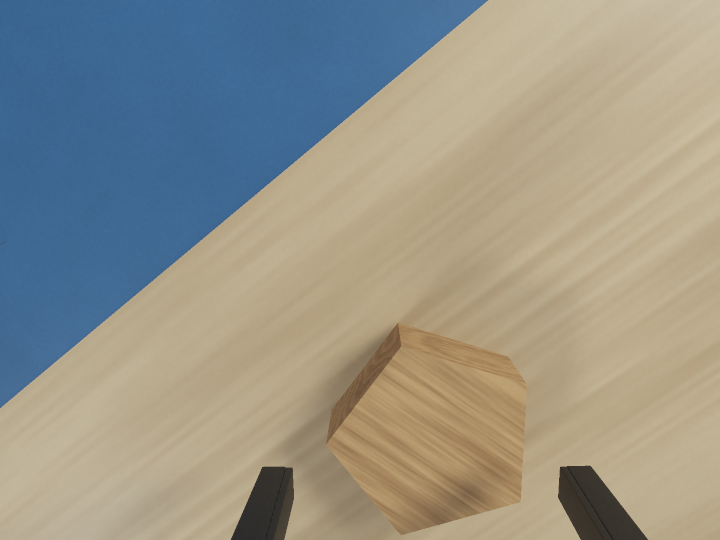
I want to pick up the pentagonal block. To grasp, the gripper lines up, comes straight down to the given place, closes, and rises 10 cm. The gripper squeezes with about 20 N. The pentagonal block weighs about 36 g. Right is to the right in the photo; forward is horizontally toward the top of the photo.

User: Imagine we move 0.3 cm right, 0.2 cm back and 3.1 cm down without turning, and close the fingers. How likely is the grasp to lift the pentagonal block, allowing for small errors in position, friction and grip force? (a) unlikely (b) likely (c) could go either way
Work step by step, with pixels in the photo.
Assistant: Open fingertips: [317, 432] and [534, 430]
Their height above the table: 1.5 cm
Way in: clear.
The fingers overlap it by 0.8 cm from their tips.
Width at the pads: 5.9 cm
Once gripped, the pads press on it head-on.
Weight: about 36 g
Center of mass: [430, 426], 0.4 cm horizontally from the middle of where it's gripped
The pads can hold that.
Answer: b

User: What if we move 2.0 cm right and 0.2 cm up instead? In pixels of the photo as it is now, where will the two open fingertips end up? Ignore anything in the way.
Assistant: [369, 488] and [639, 487]

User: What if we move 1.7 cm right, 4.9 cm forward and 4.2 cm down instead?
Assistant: [362, 268] and [580, 265]
